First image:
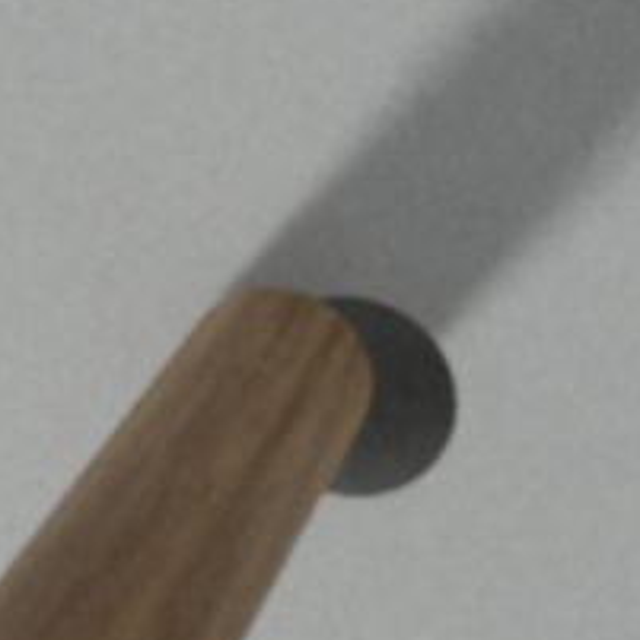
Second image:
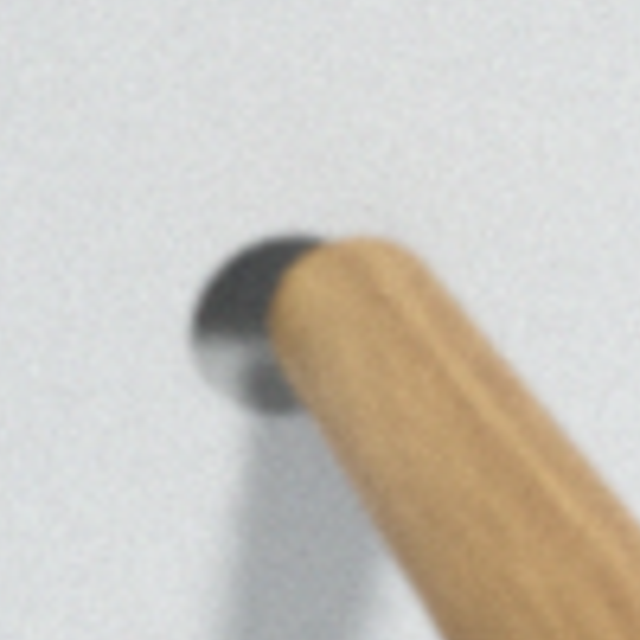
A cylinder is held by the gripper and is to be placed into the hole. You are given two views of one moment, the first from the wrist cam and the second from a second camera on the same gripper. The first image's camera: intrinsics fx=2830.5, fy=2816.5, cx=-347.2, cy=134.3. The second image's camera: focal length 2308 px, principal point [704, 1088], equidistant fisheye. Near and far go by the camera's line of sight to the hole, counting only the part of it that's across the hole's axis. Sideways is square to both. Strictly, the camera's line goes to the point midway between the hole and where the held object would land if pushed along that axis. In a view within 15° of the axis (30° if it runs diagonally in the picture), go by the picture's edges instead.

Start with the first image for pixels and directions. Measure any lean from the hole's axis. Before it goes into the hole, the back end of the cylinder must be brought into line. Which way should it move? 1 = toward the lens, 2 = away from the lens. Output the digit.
1

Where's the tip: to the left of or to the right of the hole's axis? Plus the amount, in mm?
Left, 3.9 mm

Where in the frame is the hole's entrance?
[349, 397]

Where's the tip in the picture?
[280, 369]

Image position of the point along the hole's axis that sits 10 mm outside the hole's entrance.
[318, 452]

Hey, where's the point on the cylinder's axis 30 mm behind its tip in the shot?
[151, 567]

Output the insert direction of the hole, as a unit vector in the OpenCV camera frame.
[0.38, -0.20, 0.90]

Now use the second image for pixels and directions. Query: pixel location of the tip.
[352, 311]

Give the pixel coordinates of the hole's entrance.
[286, 326]

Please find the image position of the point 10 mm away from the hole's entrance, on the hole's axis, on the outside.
[321, 388]

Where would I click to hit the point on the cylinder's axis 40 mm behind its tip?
[549, 595]

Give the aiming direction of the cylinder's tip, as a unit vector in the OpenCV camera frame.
[-0.34, -0.59, 0.73]

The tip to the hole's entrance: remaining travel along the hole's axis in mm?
0.3 mm

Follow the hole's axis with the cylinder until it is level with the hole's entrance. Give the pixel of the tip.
[351, 310]

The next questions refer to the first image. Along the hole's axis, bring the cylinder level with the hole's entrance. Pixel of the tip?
[281, 368]

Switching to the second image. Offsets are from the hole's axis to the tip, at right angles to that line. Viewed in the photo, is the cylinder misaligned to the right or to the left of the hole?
Right

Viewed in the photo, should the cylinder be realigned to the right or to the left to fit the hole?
Left
